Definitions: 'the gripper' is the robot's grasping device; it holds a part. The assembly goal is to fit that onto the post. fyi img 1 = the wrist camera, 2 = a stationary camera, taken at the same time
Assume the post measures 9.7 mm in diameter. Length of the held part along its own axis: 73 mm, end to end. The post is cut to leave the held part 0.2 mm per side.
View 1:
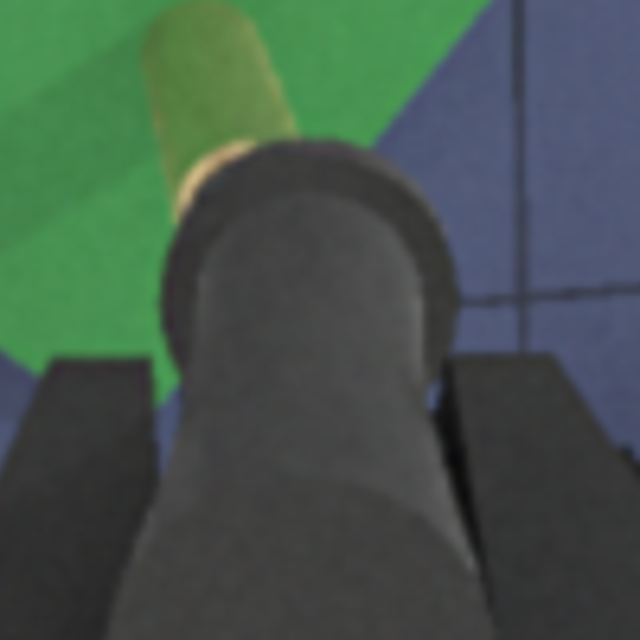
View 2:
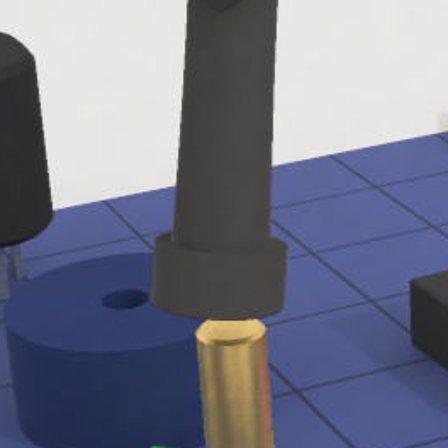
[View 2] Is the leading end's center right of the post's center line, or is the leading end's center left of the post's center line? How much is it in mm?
1 mm left
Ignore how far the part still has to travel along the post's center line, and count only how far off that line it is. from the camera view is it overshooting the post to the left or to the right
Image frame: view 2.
to the left
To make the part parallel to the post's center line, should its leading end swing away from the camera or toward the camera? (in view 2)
Away
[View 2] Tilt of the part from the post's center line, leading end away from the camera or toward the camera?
Toward
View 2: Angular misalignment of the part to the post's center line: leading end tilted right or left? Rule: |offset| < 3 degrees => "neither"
Left
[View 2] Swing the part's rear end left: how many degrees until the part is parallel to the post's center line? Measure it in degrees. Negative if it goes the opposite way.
+7
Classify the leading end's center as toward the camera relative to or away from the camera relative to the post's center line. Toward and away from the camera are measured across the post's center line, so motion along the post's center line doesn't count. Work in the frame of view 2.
Toward
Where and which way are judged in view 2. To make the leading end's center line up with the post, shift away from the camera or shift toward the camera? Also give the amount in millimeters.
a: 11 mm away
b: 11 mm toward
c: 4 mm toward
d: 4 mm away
d
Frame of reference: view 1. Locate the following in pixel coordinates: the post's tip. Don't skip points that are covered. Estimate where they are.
(251, 217)
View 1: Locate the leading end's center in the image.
(308, 277)
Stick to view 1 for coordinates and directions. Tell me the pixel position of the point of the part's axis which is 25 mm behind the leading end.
(307, 361)
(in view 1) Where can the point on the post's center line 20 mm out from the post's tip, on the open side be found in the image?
(286, 328)
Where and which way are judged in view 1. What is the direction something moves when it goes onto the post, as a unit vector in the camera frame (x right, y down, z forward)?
[-0.05, -0.36, 0.93]
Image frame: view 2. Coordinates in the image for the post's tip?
(230, 327)
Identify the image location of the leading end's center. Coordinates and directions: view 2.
(218, 304)
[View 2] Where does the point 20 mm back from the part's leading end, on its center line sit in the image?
(225, 158)
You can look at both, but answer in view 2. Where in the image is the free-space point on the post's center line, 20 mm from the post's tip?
(219, 191)
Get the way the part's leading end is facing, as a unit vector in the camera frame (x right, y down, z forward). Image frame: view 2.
[-0.06, 0.97, 0.23]
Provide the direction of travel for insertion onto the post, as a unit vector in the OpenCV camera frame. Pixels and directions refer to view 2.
[0.06, 0.92, 0.40]
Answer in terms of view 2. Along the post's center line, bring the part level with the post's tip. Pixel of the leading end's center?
(221, 339)
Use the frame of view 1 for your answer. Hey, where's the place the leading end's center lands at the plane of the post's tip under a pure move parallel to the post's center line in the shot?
(299, 250)
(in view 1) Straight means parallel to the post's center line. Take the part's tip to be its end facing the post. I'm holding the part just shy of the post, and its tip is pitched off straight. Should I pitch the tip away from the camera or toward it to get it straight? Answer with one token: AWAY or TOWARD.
TOWARD
